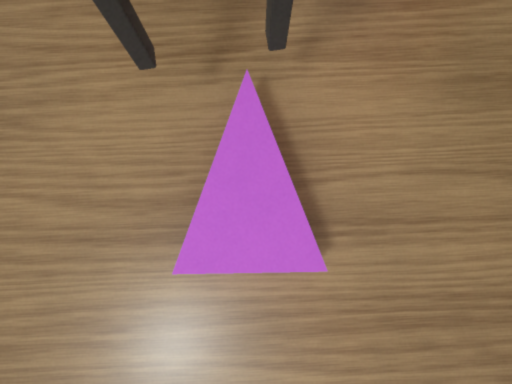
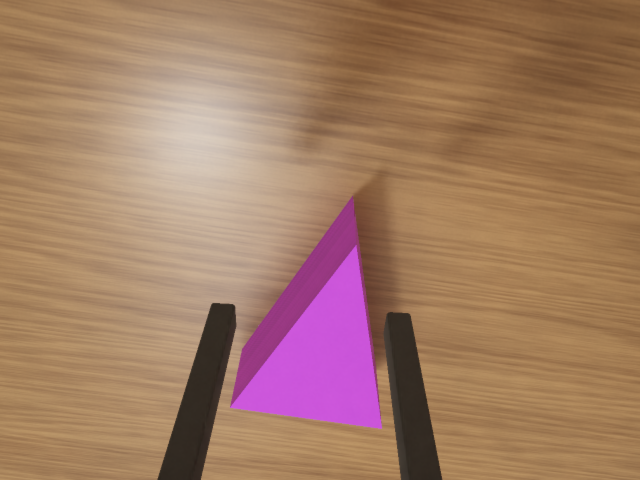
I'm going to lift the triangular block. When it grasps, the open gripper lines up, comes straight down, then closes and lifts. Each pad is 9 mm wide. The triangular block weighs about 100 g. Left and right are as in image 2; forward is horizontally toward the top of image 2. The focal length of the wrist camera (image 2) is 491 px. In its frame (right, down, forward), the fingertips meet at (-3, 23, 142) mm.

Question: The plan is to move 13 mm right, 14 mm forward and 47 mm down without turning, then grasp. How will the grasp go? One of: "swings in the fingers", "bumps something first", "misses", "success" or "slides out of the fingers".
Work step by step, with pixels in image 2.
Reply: Open fingertips: (290, 194) and (412, 201)
Their height above the table: 19 mm
Way in: clear.
Between the pads: nothing. They close 5 mm to the side of it.
Answer: misses
